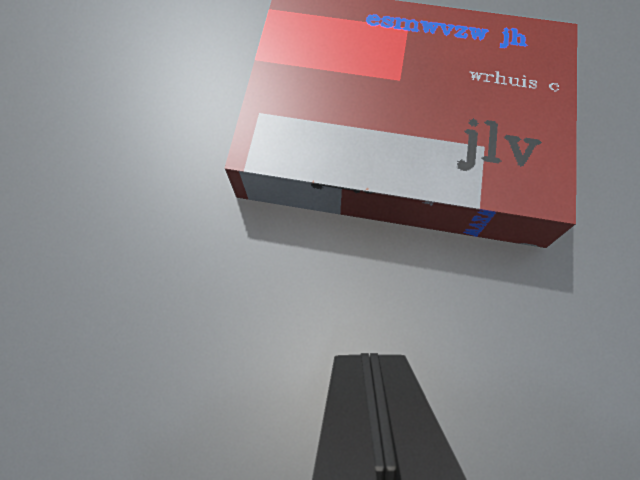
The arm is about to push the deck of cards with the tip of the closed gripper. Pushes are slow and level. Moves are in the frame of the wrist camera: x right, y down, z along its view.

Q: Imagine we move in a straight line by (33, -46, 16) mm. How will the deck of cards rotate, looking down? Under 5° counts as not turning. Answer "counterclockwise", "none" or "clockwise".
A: counterclockwise
